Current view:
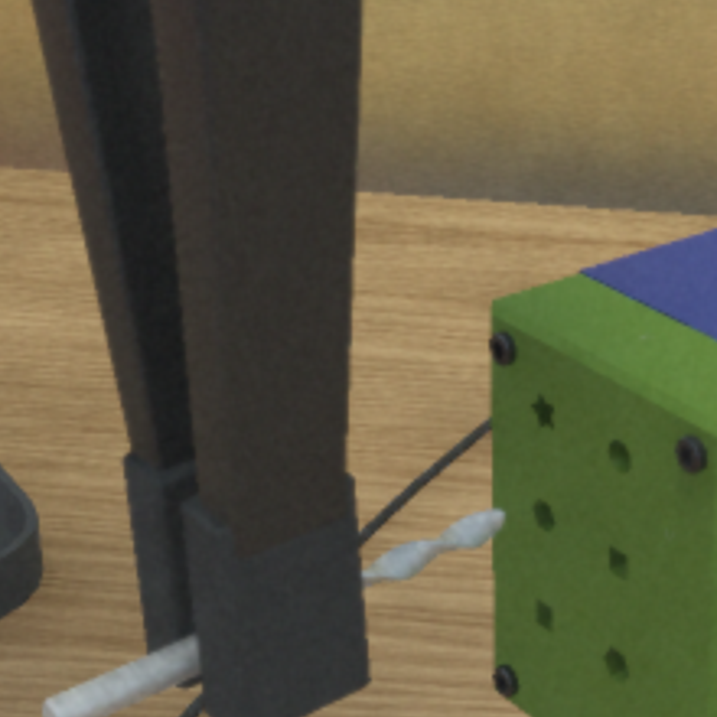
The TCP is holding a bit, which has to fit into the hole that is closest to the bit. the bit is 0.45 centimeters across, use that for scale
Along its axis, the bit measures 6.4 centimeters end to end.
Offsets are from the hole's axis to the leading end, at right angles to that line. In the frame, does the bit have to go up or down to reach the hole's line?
It has to go up in the frame.

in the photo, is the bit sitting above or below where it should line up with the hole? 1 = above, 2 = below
2

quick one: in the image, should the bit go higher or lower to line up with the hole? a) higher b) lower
a

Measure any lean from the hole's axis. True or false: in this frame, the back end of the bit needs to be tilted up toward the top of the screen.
True

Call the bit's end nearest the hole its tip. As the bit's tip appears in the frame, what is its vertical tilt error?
Tip tilted up

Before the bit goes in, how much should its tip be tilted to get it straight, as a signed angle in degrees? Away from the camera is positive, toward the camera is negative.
-2.8°
